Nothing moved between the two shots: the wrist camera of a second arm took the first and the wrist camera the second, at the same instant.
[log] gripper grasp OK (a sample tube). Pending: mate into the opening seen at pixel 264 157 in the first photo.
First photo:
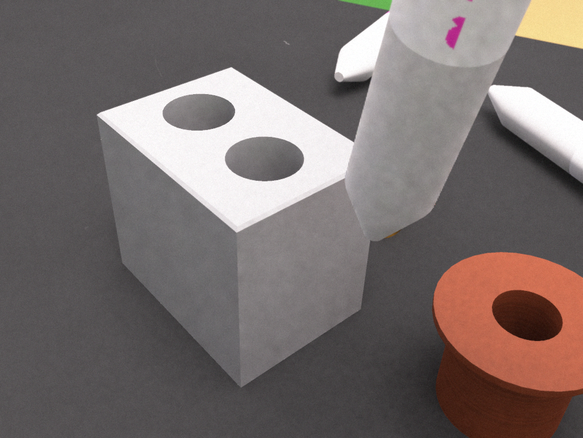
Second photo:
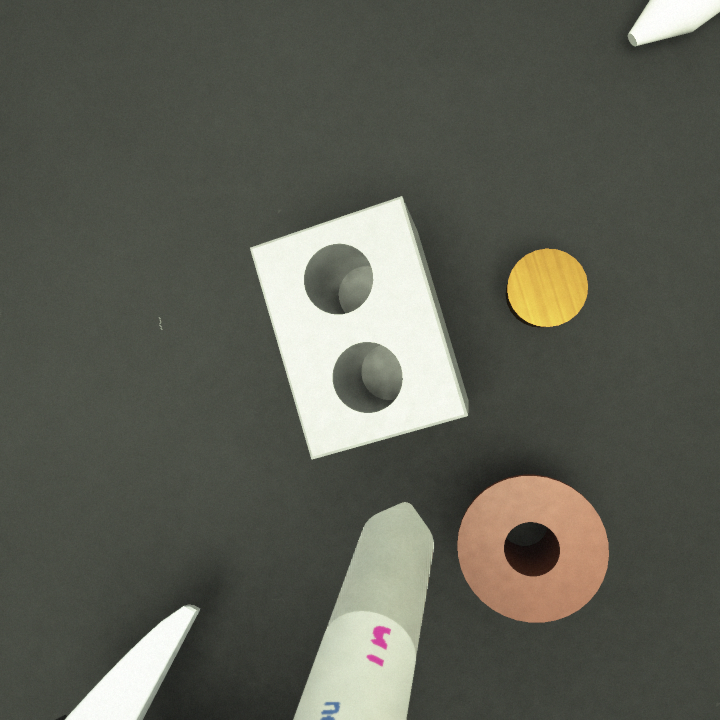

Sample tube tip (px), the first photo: (373, 232)
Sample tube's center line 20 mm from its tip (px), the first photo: (398, 165)
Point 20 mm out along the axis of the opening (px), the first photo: (265, 74)
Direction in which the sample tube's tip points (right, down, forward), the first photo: [-0.11, 0.57, 0.81]
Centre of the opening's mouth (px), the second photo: (367, 377)
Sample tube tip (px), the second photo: (405, 509)
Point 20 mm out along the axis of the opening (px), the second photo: (353, 381)
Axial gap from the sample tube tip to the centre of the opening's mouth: 1 mm
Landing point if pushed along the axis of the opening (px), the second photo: (405, 509)
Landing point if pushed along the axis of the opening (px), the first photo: (373, 235)

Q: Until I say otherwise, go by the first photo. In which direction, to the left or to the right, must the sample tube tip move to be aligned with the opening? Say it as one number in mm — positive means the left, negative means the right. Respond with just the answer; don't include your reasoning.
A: 23

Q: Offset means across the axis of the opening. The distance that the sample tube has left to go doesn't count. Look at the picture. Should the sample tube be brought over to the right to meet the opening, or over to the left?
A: left

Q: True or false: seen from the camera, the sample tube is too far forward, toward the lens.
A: True

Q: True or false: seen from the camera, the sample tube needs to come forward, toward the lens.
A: False

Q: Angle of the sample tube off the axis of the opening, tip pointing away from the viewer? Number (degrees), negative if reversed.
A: 15

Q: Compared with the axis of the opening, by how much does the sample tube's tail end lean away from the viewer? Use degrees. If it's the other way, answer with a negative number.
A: -15

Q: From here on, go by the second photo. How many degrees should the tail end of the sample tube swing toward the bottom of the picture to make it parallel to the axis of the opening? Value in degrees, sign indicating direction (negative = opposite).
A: -16

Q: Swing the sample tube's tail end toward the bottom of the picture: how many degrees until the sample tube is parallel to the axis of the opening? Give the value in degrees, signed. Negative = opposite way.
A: -16

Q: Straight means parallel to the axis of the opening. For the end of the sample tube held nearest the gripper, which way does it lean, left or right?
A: left
